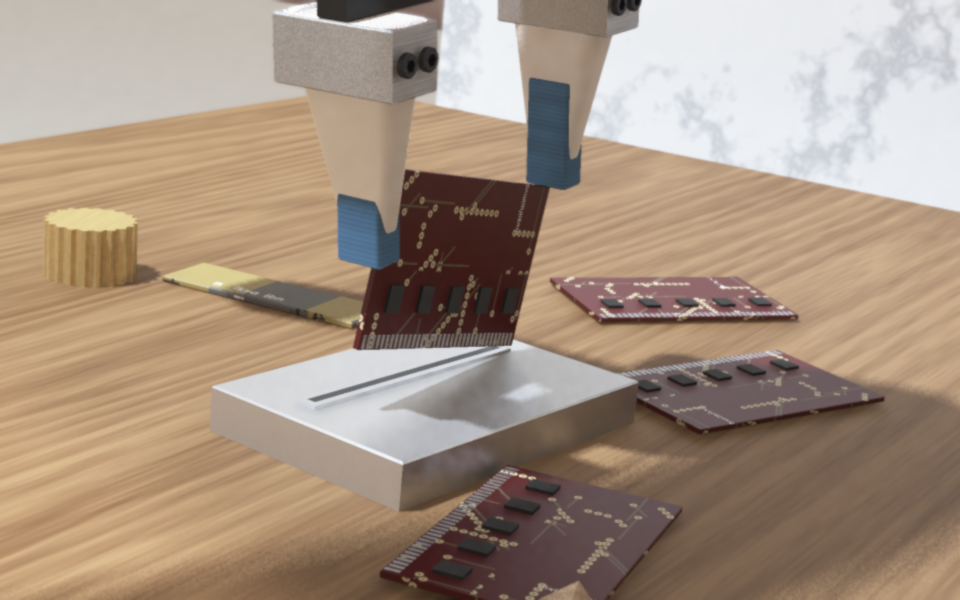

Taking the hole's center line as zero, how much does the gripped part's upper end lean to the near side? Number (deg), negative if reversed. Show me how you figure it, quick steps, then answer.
If it were straight, the gripped part would be seen about 72° from end-on
It's seen about 80° from end-on
Its upper end leans 80 - 72 = 8° to the far side, so its lower end points to the near side
Answer: -8

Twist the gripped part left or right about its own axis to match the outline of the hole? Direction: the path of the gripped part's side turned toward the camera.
Left

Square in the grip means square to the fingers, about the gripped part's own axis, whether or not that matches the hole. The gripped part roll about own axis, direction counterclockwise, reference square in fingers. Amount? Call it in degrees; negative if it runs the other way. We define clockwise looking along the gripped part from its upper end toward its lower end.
-1

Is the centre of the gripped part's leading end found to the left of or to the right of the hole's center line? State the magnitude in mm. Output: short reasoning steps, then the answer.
Lower end at [437, 347], hole at [409, 372]
Gap along the axis ≈ 8.1 mm
Pushed straight in, it lands at [434, 376]
Its miss has a component of 25.6 px right
Scale that way ≈ 3.71 px/mm
Offset = 25.6 / 3.71 = 6.9 mm
Answer: Right, 6.9 mm

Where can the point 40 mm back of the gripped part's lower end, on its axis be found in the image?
[471, 202]

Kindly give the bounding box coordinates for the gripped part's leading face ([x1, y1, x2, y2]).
[356, 344, 508, 350]

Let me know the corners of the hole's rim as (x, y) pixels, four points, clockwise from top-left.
[307, 398], [492, 345], [500, 348], [315, 401]

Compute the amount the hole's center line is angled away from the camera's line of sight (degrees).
71°

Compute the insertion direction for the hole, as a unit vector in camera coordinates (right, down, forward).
[-0.09, 0.96, 0.28]

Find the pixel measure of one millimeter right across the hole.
3.7

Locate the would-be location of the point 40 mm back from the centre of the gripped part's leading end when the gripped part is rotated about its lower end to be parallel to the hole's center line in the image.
[449, 202]

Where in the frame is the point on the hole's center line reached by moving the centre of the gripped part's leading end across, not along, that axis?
[411, 343]
